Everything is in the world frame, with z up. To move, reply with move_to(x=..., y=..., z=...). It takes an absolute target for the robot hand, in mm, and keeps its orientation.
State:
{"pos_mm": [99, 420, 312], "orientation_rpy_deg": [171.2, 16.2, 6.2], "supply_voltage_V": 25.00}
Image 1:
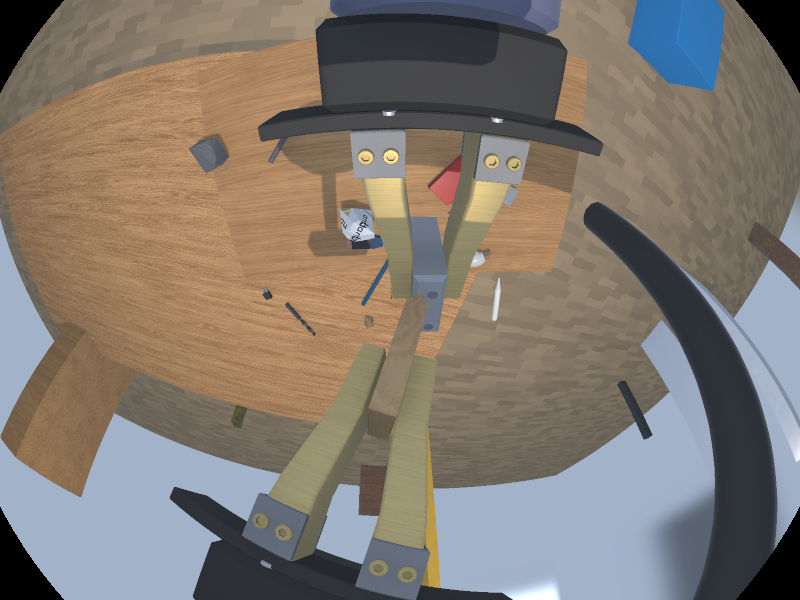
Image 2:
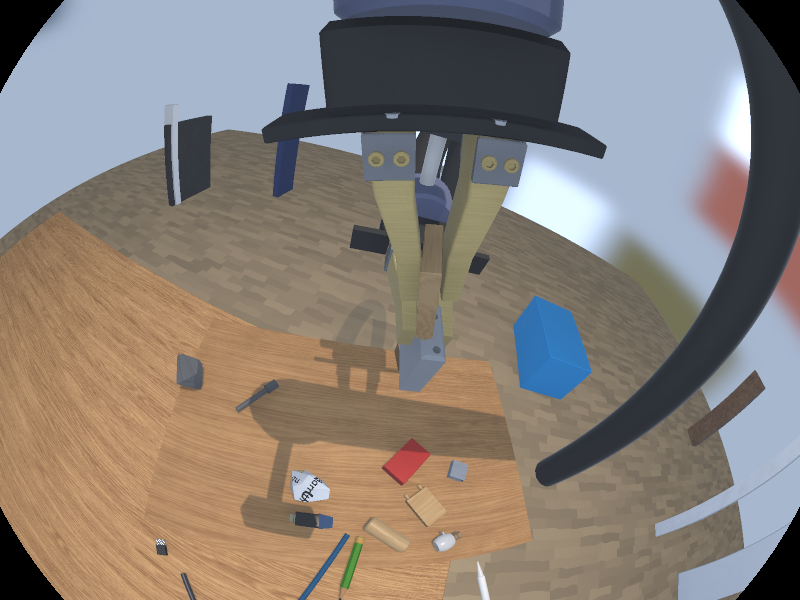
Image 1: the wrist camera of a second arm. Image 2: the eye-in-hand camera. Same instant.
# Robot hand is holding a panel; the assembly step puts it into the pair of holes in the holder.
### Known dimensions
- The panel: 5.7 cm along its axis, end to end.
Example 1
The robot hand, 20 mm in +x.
move_to(x=119, y=420, z=312)
